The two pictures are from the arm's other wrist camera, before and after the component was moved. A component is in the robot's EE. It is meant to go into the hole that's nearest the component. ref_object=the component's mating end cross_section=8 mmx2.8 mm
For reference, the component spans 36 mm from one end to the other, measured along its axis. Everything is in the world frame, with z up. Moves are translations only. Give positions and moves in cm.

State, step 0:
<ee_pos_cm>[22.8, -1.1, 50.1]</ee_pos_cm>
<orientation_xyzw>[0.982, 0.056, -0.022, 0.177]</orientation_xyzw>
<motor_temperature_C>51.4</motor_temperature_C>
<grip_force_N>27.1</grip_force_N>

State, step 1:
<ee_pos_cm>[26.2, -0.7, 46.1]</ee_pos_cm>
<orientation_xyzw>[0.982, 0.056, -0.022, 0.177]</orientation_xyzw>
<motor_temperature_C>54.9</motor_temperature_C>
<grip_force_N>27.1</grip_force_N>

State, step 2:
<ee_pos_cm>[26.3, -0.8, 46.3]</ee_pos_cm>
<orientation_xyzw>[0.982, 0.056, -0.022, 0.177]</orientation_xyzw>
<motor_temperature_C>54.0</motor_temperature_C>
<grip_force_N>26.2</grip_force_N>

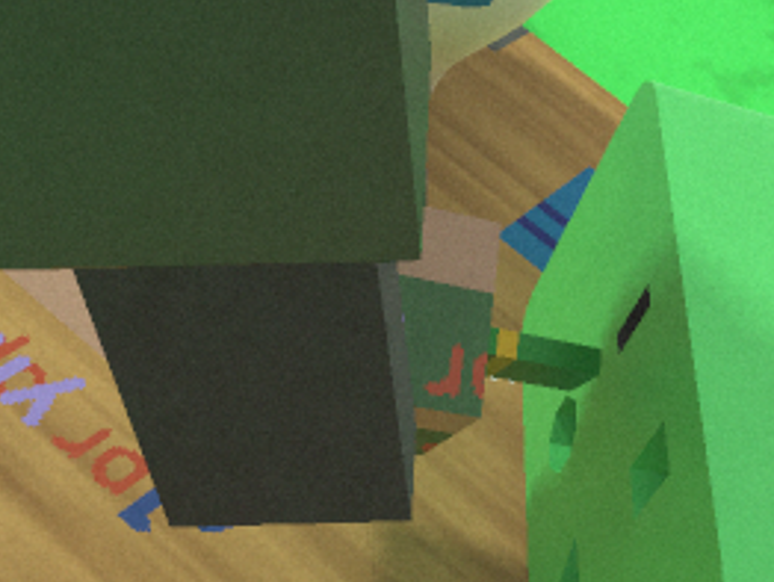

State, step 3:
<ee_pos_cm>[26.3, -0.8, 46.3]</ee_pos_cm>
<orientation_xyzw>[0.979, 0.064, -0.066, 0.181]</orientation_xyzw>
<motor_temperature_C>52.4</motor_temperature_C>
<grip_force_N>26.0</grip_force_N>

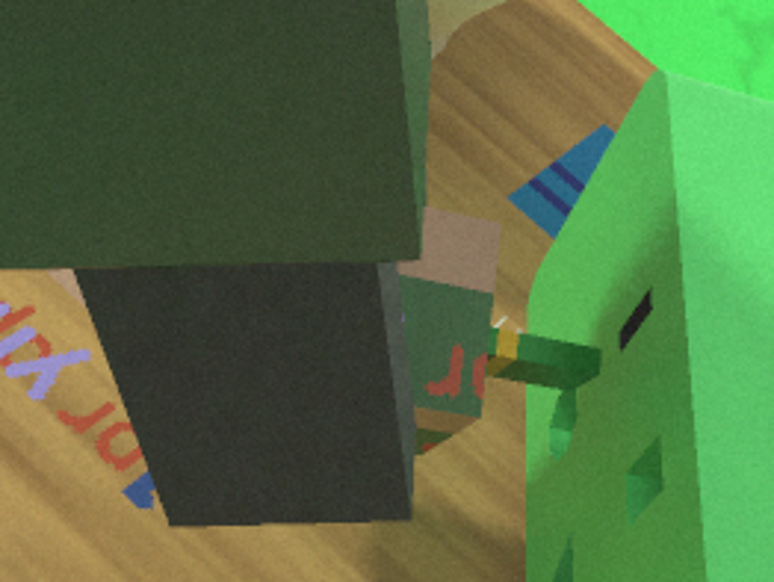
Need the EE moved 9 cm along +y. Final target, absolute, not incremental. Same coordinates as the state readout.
[26.3, 8.2, 46.3]
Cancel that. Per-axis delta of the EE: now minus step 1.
[0.1, -0.1, 0.2]
